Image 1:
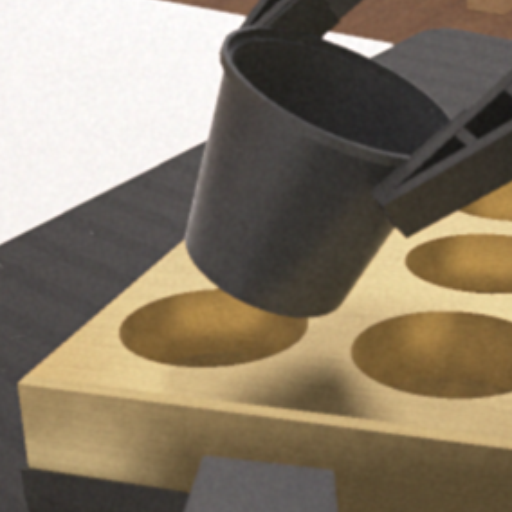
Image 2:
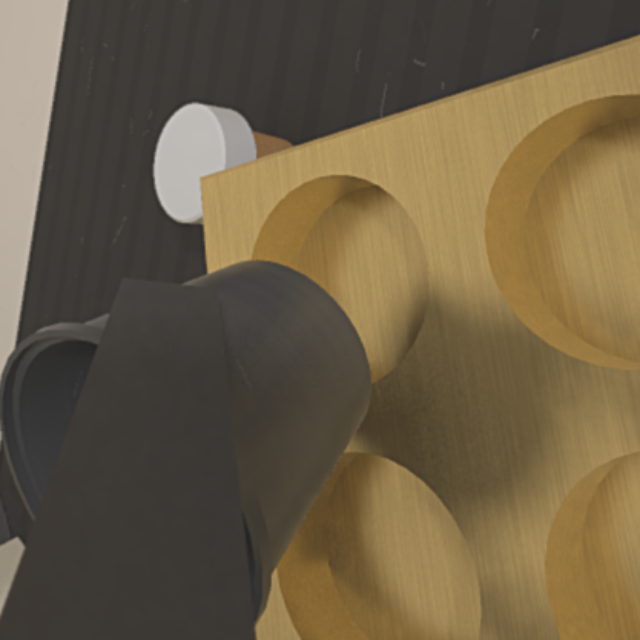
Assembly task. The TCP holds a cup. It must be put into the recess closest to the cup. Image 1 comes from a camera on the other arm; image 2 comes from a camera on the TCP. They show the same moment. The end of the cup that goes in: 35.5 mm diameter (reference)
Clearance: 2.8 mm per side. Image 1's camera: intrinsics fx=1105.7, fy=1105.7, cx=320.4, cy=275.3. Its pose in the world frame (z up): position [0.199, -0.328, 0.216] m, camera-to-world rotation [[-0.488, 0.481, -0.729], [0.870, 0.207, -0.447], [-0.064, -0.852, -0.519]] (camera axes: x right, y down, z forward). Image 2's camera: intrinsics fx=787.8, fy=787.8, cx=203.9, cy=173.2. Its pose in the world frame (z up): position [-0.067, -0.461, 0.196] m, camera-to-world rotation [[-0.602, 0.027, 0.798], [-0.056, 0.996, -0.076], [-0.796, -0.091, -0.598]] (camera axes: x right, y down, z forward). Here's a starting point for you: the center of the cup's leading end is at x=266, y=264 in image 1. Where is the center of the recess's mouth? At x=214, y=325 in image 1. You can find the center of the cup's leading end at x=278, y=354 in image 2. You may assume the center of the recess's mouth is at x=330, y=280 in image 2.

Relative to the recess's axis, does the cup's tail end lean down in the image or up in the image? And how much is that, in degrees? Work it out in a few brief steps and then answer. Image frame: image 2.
Leading end at x=278, y=354
10 mm back along its center line: x=246, y=382
If it were straight, that would be at x=241, y=356
The difference has a component of 25.9 px down in the image
At about 6.19 px/mm, that's 25.9 / 6.19 = 4.2 mm
Its tail end leans asin(4.2 / 10) = 25° that way, so its leading end points up in the image
=> 25° down
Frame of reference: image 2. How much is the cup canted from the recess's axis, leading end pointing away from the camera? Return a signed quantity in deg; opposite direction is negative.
1
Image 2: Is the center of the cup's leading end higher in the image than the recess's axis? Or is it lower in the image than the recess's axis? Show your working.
Leading end at x=278, y=354, recess at x=330, y=280
Gap along the axis ≈ 16.2 mm
Pushed straight in, it lands at x=331, y=351
Its miss has a component of 71.3 px down in the image
Scale that way ≈ 5.31 px/mm
Offset = 71.3 / 5.31 = 13.4 mm
=> lower
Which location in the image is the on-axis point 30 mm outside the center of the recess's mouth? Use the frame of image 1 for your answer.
x=206, y=193
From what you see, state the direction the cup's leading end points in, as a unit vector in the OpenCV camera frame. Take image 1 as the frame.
[-0.38, 0.79, 0.48]
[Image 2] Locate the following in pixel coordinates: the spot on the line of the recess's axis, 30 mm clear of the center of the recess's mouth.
x=227, y=274
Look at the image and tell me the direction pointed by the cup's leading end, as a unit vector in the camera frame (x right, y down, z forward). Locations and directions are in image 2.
[0.61, -0.29, 0.74]
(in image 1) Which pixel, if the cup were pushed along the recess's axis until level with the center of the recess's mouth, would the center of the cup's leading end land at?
x=269, y=335
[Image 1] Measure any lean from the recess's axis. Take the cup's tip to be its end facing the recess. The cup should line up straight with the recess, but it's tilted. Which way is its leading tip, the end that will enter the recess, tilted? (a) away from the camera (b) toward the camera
a
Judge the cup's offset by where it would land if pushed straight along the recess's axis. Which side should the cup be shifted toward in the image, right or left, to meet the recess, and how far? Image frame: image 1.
Left, 11.7 mm
